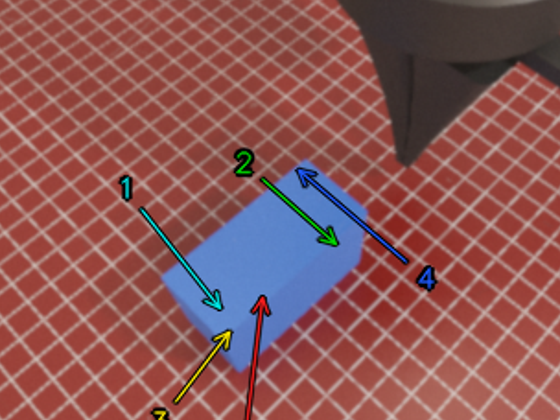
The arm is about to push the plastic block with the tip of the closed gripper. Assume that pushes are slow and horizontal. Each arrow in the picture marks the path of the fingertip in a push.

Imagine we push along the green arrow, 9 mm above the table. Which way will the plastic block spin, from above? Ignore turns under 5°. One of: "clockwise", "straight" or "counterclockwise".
clockwise
